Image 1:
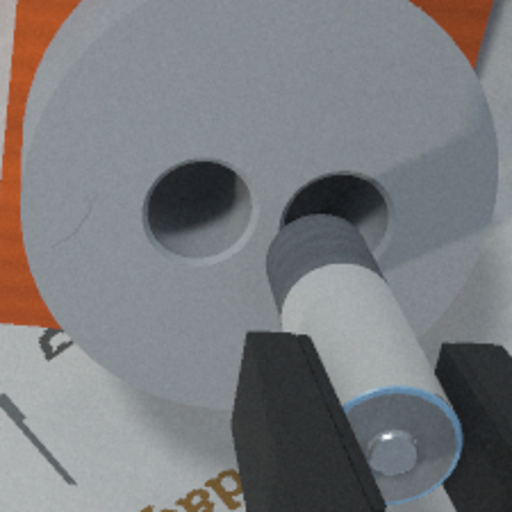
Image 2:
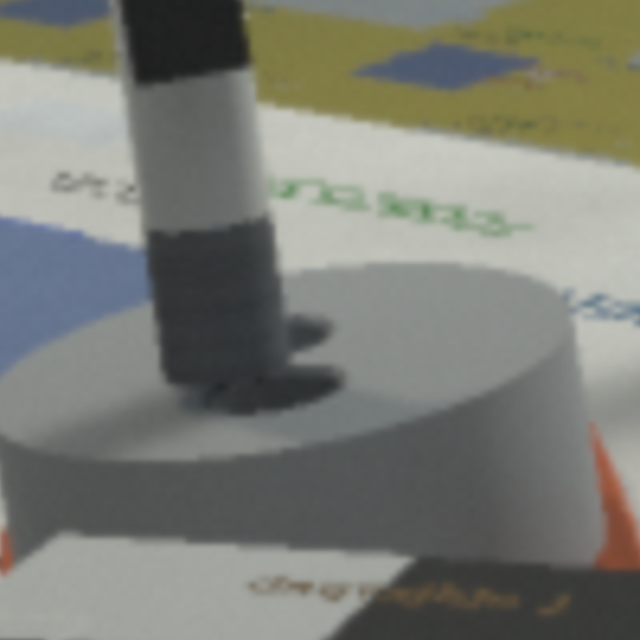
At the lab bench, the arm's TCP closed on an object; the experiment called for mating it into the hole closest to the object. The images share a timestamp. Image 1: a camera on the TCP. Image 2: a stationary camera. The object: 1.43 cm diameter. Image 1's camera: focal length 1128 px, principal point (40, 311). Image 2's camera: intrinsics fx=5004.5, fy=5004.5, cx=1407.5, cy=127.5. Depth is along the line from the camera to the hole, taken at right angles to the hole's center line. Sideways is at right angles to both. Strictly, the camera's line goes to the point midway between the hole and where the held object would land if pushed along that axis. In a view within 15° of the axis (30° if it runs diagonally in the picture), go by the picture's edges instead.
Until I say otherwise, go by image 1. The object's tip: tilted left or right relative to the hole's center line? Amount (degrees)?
2° right

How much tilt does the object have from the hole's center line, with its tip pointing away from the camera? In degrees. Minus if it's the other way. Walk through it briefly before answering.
If it were straight, the object would be seen about 28° from end-on
It's seen about 24° from end-on
Its rear end leans 28 - 24 = 4° towards the camera, so its tip points away from the camera
Answer: 4

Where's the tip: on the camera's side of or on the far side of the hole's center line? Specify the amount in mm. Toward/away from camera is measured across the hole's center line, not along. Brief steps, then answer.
Image 1: tip at (316, 260), hole at (337, 225)
Image 2: tip at (228, 373), hole at (274, 389)
Let g be the gap along the axis, d the offset away from image 1's camera, and s the offset to the right in image 1
s ≈ -4.9 mm
In image 1 it looks 2.7 mm out along the axis: 0.46 g + 0.89 d + 0.03 s = 2.7
In image 2 it looks 2.7 mm out along the axis: 0.95 g - 0.19 d - 0.24 s = 2.7
Solving: g = 2.0 mm, d = 2.1 mm
Answer: 2.1 mm to the far side

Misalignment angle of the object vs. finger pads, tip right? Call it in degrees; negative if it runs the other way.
4

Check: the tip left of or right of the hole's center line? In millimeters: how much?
4.9 mm left

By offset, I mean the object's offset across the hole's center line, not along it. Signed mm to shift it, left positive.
-4.9 mm

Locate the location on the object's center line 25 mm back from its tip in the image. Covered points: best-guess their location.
(347, 339)

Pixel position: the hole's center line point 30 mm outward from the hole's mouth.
(398, 326)

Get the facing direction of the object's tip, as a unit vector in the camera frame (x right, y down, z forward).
[0.07, -0.42, 0.90]

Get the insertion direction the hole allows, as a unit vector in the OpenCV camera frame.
[-0.01, -0.46, 0.89]

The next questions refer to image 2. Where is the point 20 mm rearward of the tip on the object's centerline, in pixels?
(204, 200)

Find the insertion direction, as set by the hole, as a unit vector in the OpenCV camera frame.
[0.10, 0.95, 0.28]

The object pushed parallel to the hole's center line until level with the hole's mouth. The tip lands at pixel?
(231, 390)

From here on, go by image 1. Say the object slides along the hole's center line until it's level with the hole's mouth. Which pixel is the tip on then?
(313, 254)

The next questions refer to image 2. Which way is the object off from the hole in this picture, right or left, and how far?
Left, 4.7 mm

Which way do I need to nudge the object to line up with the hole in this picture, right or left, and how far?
Right, 4.7 mm

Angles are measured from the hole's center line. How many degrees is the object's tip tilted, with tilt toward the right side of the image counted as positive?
-2°
